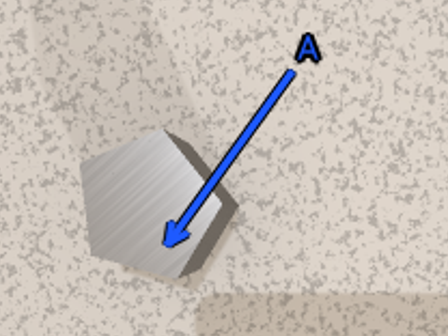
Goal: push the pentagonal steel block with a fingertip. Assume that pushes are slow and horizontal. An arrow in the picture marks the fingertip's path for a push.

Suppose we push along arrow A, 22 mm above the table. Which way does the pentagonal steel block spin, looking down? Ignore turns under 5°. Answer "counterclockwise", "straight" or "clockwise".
clockwise
